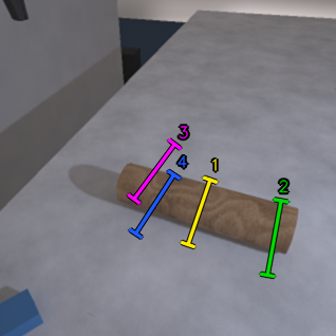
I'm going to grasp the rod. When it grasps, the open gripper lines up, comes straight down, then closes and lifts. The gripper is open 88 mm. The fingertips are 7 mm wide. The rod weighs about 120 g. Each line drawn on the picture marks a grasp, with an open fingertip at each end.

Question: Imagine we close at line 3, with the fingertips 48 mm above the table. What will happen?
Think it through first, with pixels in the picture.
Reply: Open fingertips: (134, 199) and (174, 144)
Way in: clear.
Between the pads: nothing. They close 8 mm short of it.
Answer: The fingers miss it, and close on air.
